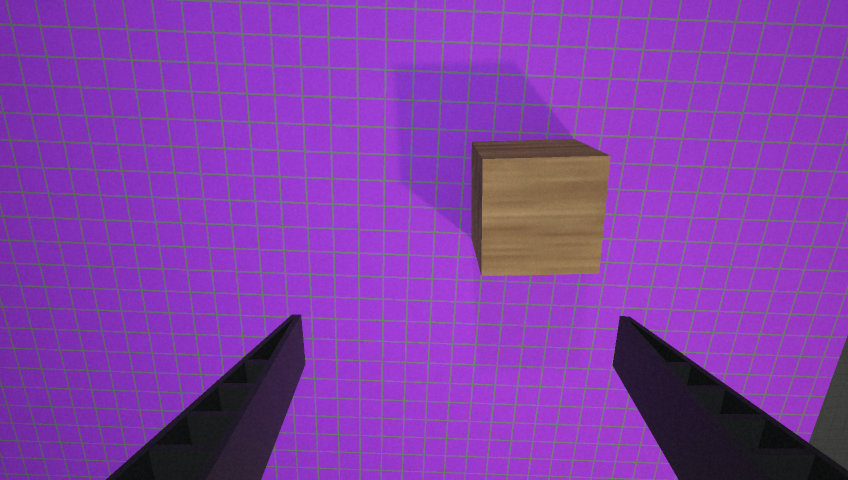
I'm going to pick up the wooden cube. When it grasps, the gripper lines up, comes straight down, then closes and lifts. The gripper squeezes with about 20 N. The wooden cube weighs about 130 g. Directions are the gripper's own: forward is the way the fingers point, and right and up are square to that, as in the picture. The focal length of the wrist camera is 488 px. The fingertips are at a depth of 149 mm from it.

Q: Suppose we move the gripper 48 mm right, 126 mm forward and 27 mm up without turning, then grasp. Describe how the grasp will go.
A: It's held firmly, and lifts cleanly.

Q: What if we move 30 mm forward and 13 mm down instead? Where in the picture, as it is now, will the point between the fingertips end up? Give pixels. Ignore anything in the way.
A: (453, 330)

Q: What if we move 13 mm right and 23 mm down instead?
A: (497, 403)
